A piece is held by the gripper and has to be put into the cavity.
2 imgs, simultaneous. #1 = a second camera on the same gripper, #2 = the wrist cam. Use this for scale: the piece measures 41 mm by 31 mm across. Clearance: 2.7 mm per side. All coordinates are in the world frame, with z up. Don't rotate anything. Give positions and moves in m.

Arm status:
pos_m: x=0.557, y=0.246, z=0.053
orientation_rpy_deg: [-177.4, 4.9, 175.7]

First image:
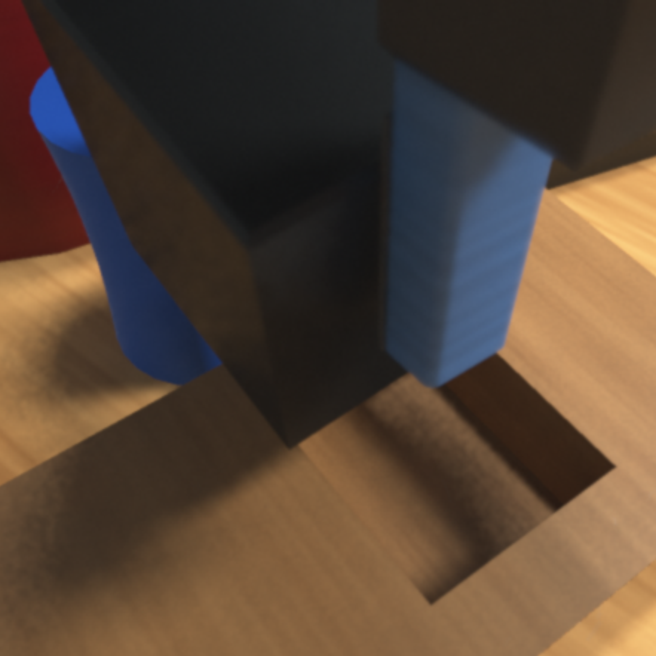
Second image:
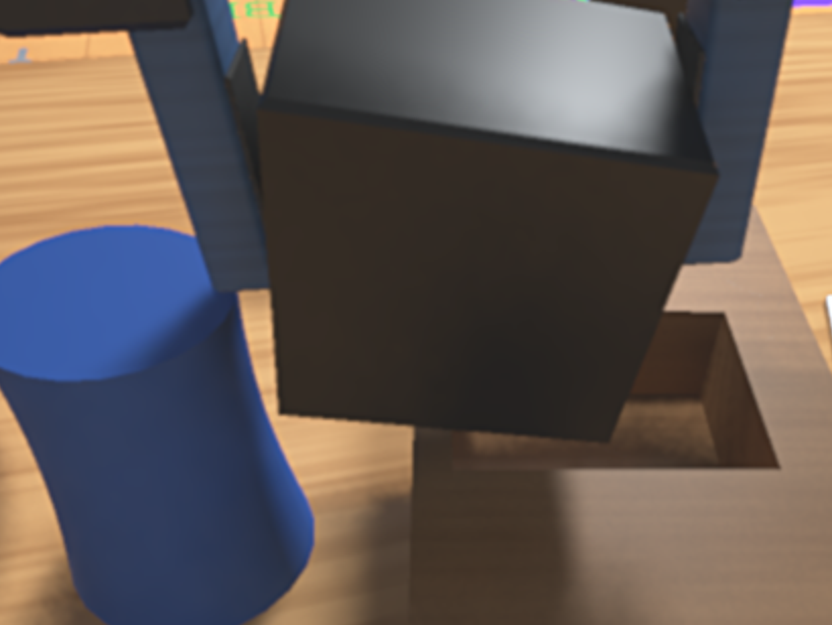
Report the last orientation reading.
[-177.4, 4.9, 175.7]
